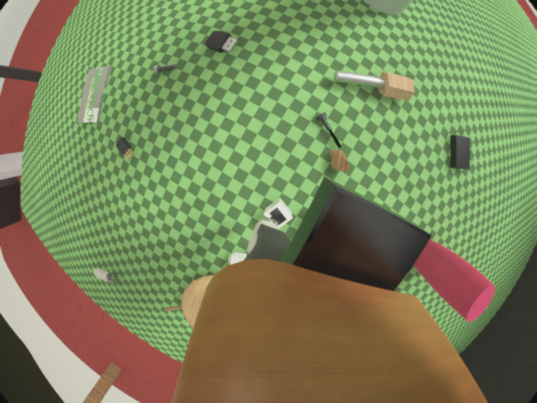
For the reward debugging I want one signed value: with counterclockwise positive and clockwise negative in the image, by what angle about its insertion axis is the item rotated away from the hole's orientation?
28°

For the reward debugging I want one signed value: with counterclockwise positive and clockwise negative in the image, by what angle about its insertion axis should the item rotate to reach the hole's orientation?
-28°

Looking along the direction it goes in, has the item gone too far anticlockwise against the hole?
Yes

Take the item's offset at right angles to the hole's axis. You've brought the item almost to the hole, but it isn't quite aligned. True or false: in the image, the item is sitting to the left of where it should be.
True

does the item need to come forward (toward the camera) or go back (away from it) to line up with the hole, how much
back, 3 mm

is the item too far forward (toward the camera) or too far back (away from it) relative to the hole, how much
too far forward, 3 mm

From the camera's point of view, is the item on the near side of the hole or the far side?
The near side.
